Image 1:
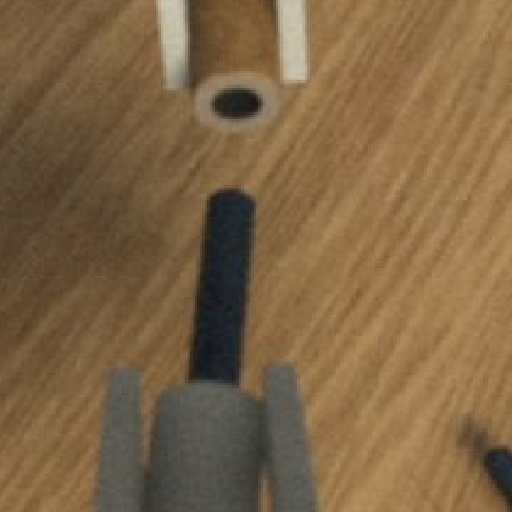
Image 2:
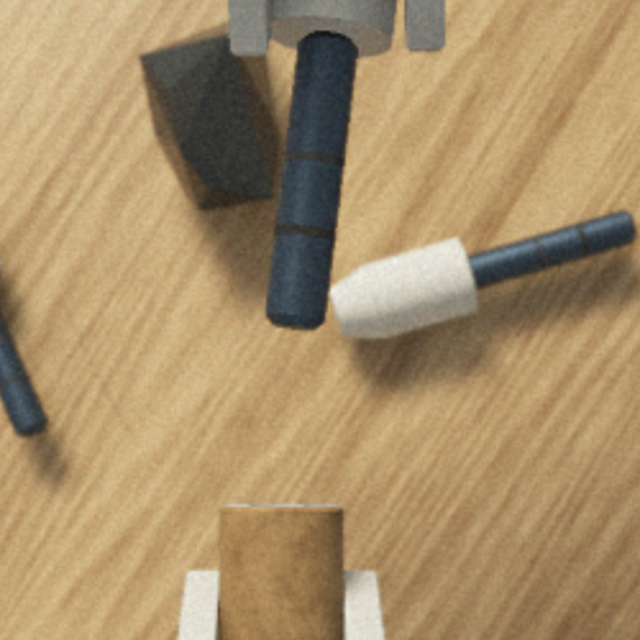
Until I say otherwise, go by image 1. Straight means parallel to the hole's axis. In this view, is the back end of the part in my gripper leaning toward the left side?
Yes
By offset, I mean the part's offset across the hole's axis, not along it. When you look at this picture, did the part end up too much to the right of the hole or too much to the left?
left
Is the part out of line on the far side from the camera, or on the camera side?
On the camera side, 3 mm.
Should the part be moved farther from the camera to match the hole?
Yes
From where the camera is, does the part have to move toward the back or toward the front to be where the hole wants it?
back
